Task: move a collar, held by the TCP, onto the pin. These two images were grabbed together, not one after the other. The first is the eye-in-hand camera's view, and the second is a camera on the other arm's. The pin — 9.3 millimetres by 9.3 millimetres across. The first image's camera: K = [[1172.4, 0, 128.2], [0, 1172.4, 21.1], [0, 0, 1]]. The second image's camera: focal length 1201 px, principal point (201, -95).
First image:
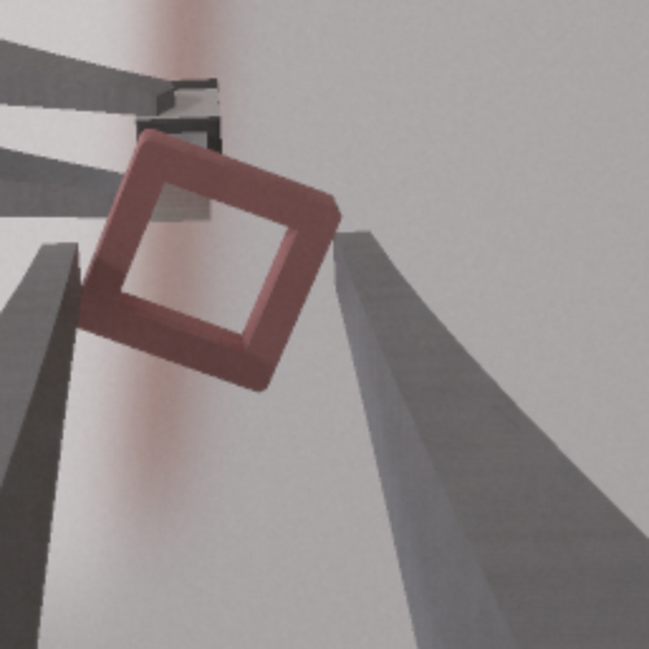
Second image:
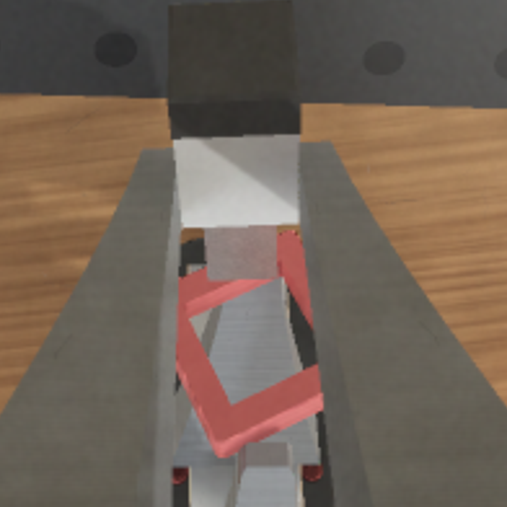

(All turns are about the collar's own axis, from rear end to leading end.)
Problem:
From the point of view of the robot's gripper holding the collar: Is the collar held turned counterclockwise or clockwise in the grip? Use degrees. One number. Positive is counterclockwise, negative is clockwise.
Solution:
-24

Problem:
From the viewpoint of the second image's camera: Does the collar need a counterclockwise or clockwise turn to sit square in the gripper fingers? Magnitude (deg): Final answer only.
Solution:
clockwise, 24°

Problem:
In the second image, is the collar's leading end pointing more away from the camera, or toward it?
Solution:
toward
